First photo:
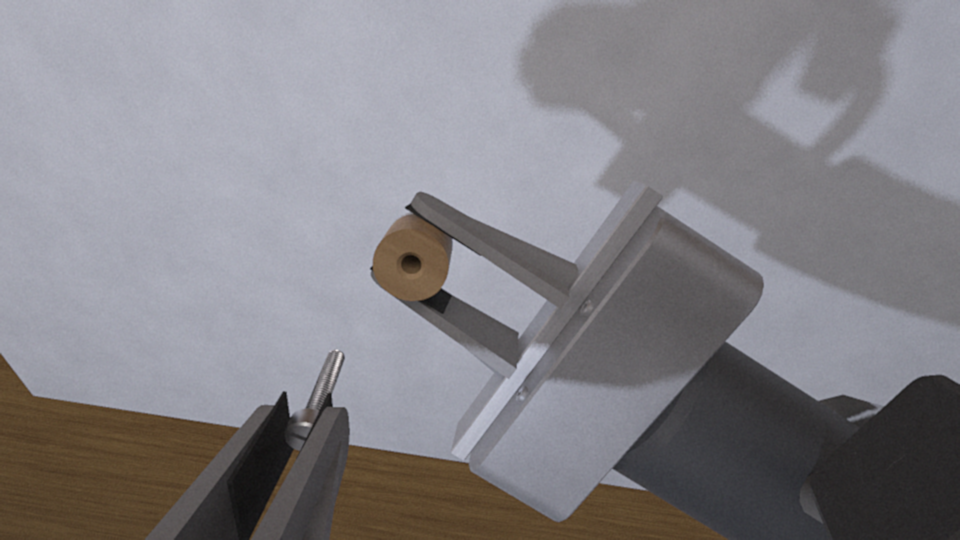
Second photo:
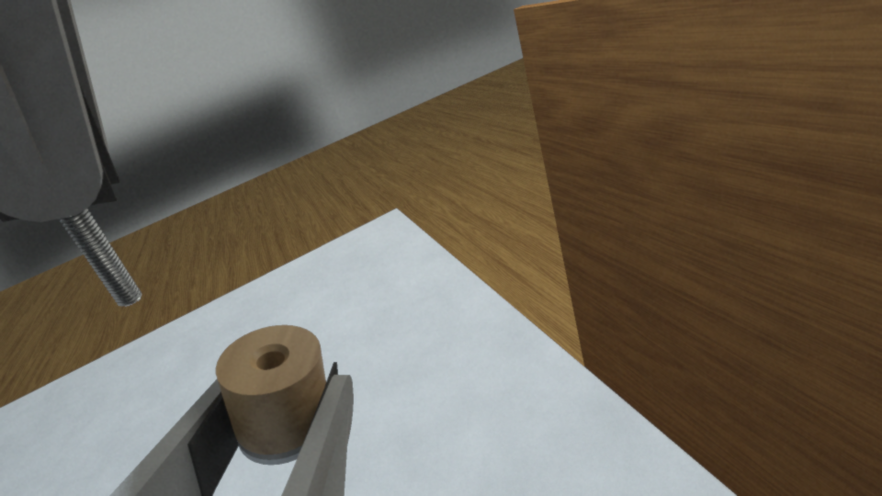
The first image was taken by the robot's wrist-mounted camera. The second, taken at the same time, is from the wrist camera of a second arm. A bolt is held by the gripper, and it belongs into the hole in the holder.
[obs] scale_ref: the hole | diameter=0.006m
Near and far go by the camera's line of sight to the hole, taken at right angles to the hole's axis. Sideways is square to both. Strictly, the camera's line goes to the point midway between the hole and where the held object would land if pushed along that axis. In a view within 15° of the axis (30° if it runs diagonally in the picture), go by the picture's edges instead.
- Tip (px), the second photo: (130, 299)
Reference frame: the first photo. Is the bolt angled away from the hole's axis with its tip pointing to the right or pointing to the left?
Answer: Left
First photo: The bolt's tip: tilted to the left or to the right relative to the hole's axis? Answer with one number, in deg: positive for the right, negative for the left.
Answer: -5
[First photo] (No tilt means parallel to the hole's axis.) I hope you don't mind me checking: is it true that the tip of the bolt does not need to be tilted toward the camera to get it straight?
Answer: Yes
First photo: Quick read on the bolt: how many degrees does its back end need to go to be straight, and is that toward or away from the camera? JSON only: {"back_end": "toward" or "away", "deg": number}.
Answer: {"back_end": "toward", "deg": 7}
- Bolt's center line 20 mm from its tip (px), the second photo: (78, 222)
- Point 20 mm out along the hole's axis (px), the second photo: (252, 281)
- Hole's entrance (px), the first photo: (410, 265)
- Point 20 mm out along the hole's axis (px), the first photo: (399, 292)
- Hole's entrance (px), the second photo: (269, 356)
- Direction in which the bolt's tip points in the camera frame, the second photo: [0.11, 0.82, 0.56]
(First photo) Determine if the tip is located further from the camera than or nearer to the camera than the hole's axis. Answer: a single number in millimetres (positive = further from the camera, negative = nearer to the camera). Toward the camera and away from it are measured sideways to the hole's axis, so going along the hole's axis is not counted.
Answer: +30.1
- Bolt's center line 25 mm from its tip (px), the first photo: (310, 423)
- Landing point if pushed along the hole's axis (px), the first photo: (346, 337)
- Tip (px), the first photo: (336, 356)
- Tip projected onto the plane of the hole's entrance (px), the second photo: (146, 338)
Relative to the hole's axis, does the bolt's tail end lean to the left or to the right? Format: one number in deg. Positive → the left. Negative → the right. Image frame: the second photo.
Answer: +9
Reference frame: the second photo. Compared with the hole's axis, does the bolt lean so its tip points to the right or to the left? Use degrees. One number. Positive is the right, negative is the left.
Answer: +9
